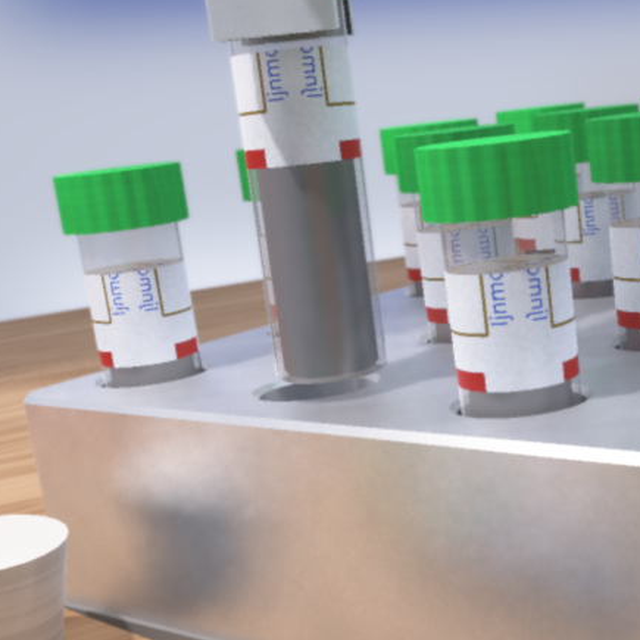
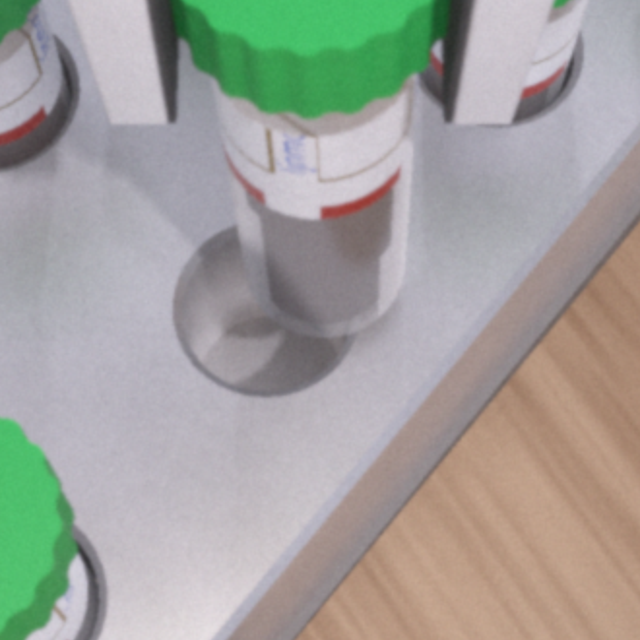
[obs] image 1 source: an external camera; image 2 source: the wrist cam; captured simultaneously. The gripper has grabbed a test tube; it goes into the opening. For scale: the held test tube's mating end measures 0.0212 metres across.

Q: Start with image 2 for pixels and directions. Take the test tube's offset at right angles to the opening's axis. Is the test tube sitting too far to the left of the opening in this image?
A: No
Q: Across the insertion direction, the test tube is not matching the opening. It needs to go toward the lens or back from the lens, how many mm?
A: Toward the lens, 4.4 mm.
